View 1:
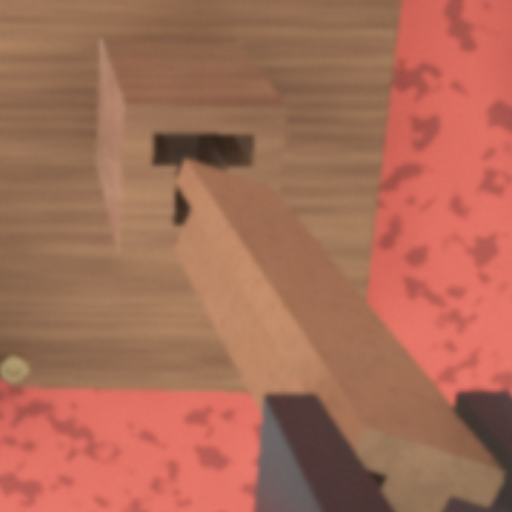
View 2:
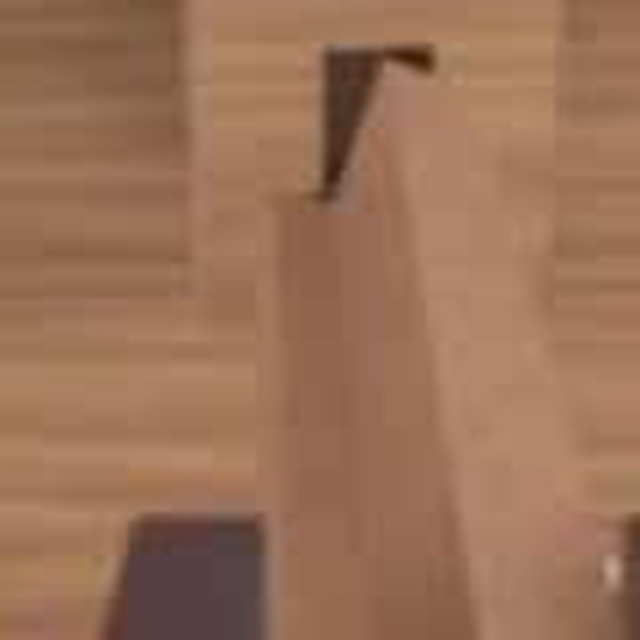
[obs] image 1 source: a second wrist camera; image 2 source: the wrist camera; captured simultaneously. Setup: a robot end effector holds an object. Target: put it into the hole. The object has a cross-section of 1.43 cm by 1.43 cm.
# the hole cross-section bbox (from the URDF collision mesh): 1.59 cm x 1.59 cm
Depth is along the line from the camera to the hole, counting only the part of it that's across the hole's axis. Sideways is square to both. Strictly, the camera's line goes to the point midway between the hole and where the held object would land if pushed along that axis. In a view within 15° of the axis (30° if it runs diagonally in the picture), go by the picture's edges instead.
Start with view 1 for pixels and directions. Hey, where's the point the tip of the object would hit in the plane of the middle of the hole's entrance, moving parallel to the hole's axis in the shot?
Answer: (200, 191)

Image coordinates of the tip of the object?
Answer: (210, 214)

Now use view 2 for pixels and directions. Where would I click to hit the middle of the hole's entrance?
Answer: (378, 158)

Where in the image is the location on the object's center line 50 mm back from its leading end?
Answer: (440, 485)

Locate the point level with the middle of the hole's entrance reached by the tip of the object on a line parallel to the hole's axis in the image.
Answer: (378, 133)

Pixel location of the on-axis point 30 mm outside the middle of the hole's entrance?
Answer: (424, 296)

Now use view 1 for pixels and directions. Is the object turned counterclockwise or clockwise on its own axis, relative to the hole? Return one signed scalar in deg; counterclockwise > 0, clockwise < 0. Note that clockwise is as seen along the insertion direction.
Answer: -19

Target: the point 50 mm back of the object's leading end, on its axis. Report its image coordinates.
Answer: (303, 357)

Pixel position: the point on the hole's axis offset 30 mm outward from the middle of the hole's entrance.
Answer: (234, 252)

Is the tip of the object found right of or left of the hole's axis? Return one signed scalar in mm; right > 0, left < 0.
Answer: -0.8

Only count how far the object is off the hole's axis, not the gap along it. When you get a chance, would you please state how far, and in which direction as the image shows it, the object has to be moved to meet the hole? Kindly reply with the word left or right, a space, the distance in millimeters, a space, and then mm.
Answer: right 0.8 mm

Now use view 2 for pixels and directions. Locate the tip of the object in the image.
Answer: (393, 175)

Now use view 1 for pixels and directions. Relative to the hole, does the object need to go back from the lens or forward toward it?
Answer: Forward toward the lens, 1.6 mm.

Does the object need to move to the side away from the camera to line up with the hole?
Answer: No

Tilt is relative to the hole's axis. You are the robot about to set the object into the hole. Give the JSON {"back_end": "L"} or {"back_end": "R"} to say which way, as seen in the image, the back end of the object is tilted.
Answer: {"back_end": "R"}

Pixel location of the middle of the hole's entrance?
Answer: (201, 180)
